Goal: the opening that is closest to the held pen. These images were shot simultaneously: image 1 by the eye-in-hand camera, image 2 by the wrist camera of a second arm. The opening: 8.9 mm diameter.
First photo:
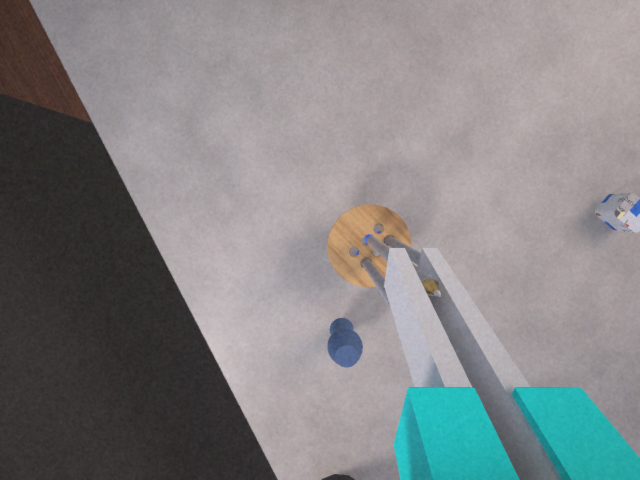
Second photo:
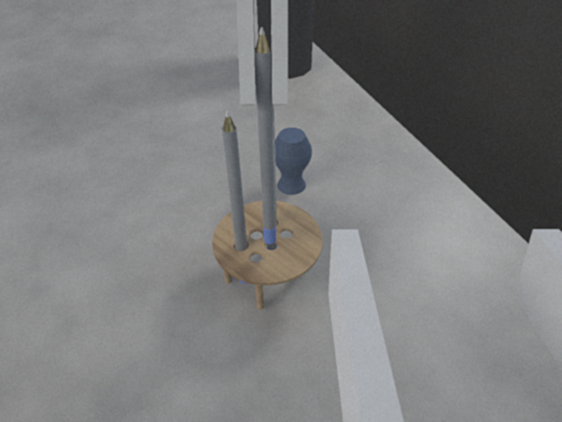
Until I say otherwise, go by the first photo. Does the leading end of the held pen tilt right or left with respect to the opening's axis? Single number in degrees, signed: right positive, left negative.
0

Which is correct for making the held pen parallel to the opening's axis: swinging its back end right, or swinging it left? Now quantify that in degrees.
0°

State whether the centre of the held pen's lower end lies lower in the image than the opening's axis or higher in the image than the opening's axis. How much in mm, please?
Higher, 3.0 mm

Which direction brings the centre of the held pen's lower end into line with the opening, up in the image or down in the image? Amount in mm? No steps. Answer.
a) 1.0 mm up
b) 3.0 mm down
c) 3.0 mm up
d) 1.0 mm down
b

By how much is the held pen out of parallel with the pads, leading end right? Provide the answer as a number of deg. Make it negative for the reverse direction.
-1
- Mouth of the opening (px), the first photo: [366, 240]
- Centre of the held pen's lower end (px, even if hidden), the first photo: [369, 238]
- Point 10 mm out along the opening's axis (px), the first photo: [368, 242]
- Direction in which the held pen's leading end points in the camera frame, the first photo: [-0.02, -0.15, 0.99]
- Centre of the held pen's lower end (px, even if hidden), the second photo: [270, 240]
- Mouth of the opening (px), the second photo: [271, 244]
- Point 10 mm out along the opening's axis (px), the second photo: [271, 234]
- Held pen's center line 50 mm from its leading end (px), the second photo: [268, 185]
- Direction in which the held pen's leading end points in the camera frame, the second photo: [0.00, 0.70, 0.71]
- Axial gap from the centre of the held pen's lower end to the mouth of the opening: 7.8 mm
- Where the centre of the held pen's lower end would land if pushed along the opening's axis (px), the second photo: [270, 247]
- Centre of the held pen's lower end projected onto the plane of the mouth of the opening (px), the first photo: [367, 237]
